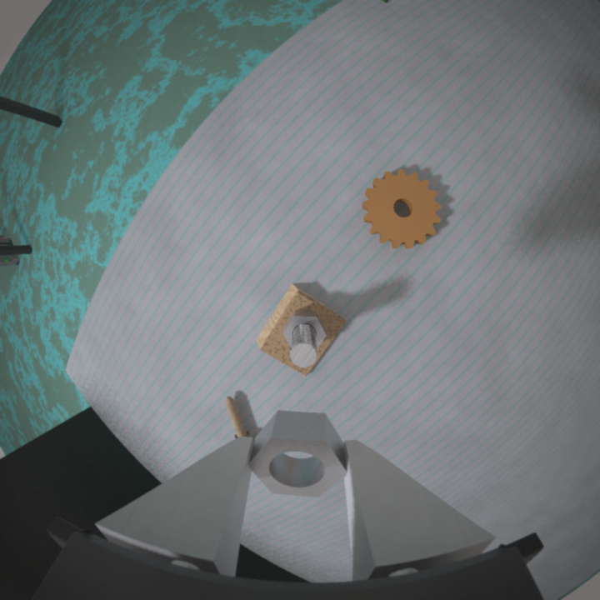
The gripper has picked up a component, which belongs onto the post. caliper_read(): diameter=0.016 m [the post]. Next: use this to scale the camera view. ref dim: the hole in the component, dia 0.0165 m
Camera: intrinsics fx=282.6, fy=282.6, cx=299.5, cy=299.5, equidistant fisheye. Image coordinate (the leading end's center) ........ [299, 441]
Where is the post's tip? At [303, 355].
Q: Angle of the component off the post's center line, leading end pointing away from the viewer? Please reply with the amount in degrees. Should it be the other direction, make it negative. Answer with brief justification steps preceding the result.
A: Leading end at [299, 441]
10 mm back along its center line: [297, 462]
If it were straight, that would be at [298, 462]
The difference has a component of 0.2 px toward the viewer
At about 2.16 px/mm, that's 0.2 / 2.16 = 0.1 mm
Its back end leans asin(0.1 / 10) = 1° that way, so its leading end points away from the viewer
So: 1
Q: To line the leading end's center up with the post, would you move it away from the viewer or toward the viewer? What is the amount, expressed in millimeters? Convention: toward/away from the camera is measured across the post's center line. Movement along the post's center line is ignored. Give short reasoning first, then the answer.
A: Leading end at [299, 441], post at [303, 355]
Gap along the axis ≈ 73.0 mm
Pushed straight on, it lands at [303, 353]
Its miss has a component of 2.7 px toward the viewer
Scale that way ≈ 1.61 px/mm
Offset = 2.7 / 1.61 = 1.7 mm
So: away, 1.7 mm
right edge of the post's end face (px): [316, 356]
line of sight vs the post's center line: 25°
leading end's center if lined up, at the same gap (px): [299, 445]
